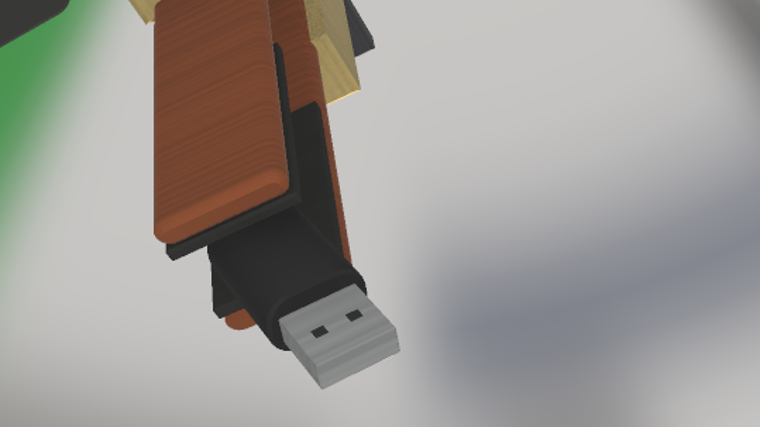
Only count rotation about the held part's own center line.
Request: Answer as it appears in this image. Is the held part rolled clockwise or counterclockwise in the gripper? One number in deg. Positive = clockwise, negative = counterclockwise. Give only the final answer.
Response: +18
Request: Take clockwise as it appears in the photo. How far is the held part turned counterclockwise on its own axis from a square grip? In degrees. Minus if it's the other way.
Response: -18
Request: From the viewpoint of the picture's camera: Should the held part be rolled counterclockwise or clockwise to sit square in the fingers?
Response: counterclockwise
